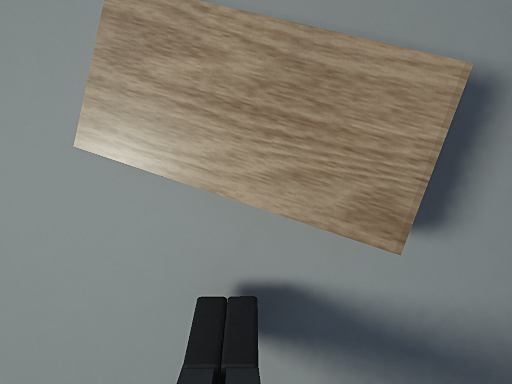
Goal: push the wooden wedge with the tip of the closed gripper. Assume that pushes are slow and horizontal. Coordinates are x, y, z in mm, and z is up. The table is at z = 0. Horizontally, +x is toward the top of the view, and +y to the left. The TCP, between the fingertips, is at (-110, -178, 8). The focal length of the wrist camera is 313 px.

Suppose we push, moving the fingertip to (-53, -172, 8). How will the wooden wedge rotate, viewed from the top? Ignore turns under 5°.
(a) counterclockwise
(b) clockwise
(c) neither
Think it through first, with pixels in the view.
The push goes from (228, 316) to (207, 140).
In the view, it goes mostly up.
The center of mass is at (289, 125).
The push's line passes left of the center of mass.
Pushing up, left of the center of mass, turns it clockwise.
Answer: b
